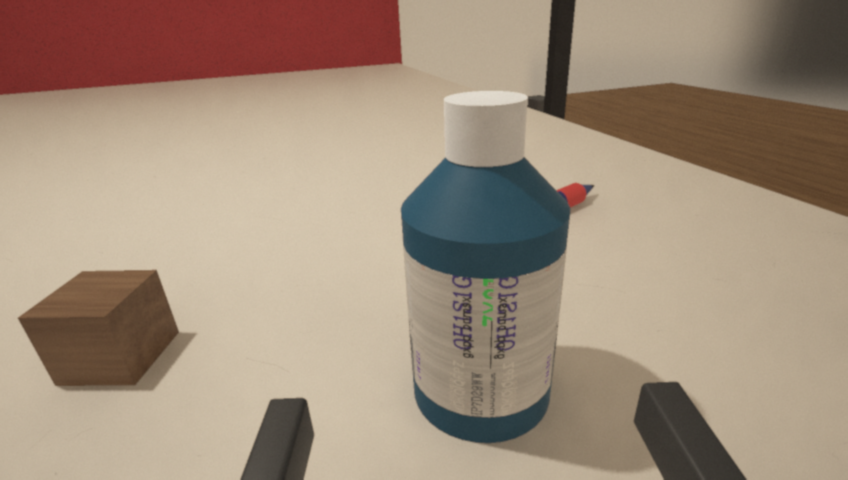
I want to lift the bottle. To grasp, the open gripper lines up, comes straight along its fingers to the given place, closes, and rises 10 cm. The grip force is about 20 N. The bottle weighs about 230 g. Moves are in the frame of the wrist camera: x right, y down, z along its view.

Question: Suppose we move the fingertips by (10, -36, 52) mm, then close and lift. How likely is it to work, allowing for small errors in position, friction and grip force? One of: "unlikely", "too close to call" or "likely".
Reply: too close to call
